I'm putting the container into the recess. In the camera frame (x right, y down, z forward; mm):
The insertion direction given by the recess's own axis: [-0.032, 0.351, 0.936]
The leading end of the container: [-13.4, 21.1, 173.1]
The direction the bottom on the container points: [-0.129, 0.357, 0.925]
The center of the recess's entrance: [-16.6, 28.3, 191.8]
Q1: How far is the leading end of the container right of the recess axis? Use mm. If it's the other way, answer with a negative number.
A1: +2.6
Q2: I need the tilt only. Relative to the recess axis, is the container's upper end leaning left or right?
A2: Right
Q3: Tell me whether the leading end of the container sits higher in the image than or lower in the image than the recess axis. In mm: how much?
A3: Higher, 0.2 mm
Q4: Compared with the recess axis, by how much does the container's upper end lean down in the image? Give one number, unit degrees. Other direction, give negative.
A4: -1
